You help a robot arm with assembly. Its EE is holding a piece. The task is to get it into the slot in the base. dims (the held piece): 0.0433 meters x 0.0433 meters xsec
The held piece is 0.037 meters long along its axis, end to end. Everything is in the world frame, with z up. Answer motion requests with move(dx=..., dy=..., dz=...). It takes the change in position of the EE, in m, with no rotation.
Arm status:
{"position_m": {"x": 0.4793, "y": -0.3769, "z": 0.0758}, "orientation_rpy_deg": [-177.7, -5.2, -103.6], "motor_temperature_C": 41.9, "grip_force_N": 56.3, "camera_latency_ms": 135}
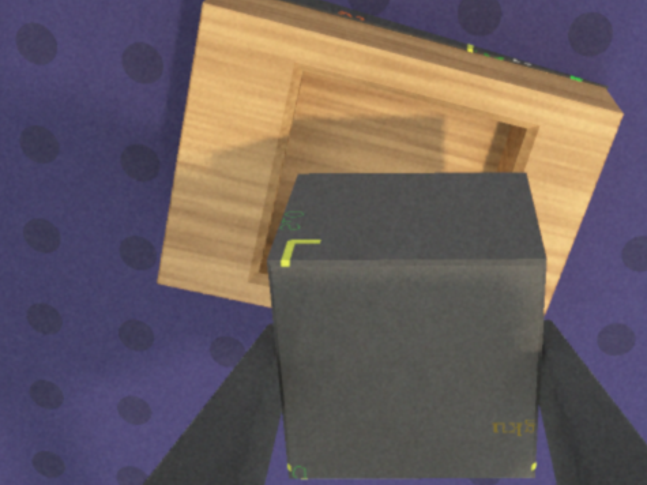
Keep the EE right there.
move(dx=0.0000, dy=0.0000, dz=0.0000)
